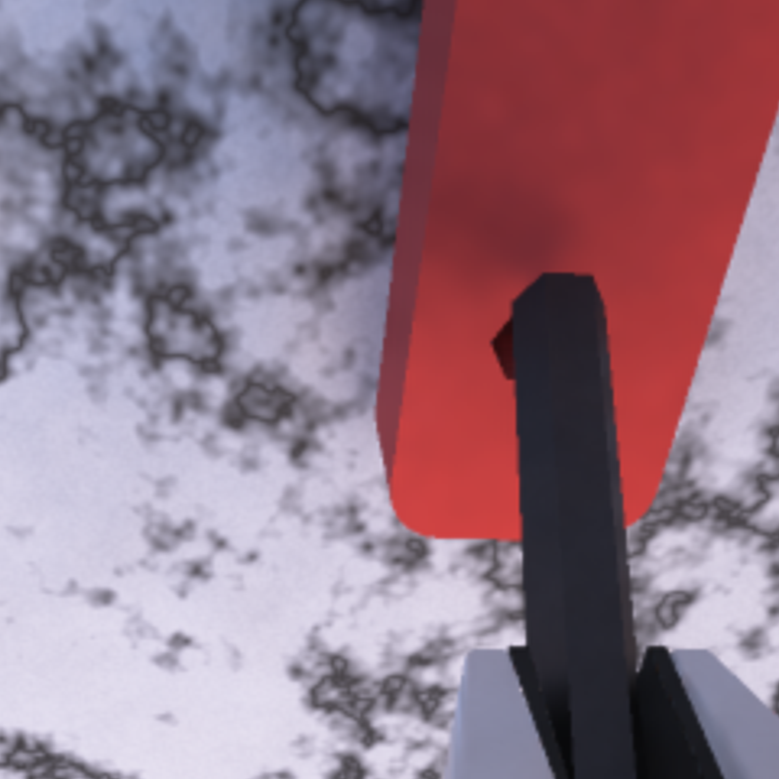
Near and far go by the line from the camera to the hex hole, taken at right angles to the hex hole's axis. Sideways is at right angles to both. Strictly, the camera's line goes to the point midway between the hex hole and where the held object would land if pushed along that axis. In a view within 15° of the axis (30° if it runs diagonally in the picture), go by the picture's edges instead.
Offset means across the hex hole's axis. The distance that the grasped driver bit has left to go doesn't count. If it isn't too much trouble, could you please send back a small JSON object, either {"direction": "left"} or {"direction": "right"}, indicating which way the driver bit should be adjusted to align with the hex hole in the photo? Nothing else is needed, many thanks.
{"direction": "left"}

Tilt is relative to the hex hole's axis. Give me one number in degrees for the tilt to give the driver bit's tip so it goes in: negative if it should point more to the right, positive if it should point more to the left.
+15°

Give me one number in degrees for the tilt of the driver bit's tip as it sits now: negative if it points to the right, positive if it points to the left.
-15°

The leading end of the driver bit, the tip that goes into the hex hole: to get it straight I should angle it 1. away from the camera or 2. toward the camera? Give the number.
1

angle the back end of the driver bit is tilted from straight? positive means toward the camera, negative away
-15°

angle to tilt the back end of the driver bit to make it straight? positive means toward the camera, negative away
+15°

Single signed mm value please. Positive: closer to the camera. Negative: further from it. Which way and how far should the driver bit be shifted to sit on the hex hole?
-6.6

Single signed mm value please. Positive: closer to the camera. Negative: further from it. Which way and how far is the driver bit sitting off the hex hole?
6.6
